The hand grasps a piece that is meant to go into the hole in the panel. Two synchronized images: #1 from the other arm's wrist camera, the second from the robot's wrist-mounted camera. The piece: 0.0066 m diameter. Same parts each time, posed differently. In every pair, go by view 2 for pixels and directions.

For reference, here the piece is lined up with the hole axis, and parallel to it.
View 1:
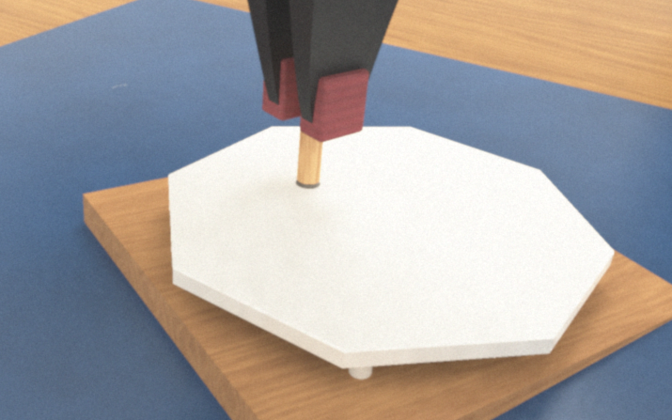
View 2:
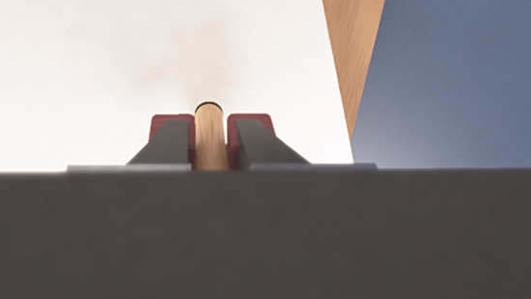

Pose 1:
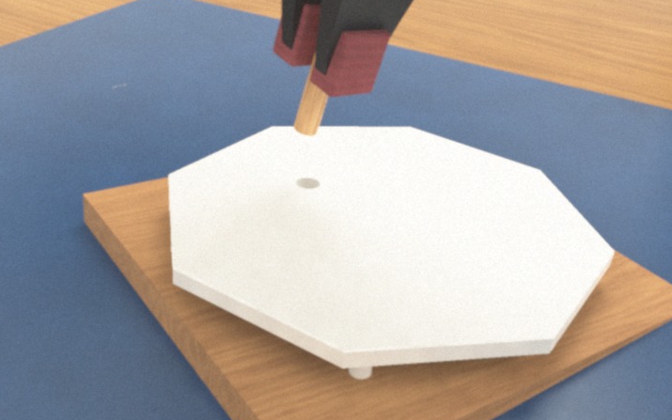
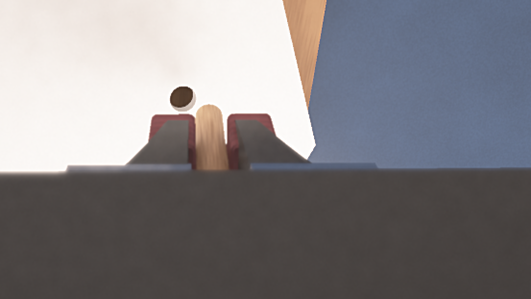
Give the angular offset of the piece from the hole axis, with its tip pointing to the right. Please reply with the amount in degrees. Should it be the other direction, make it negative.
+10
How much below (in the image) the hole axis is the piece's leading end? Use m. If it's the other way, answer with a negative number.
+0.001
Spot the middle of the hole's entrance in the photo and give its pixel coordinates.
[182, 99]

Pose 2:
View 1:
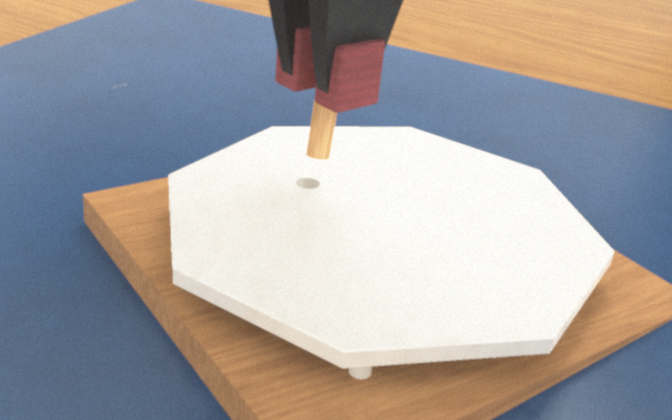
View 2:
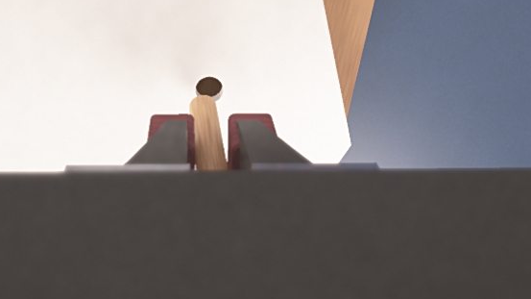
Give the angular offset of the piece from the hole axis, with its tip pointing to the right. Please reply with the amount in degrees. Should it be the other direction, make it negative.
-3
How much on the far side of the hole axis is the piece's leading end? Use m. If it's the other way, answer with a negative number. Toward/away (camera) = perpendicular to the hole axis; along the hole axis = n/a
+0.001
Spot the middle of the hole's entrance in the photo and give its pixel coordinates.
[209, 89]

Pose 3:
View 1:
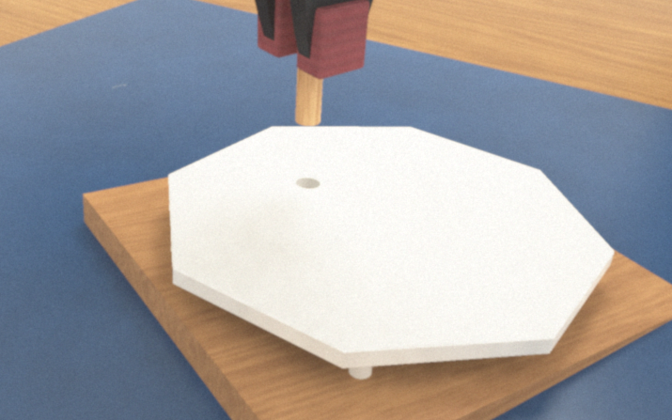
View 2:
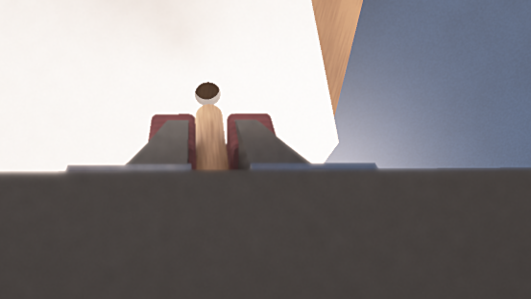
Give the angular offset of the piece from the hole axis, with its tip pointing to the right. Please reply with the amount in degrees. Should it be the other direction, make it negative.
+1
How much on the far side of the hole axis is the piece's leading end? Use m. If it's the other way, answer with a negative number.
-0.002
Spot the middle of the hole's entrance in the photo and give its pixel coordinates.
[207, 94]
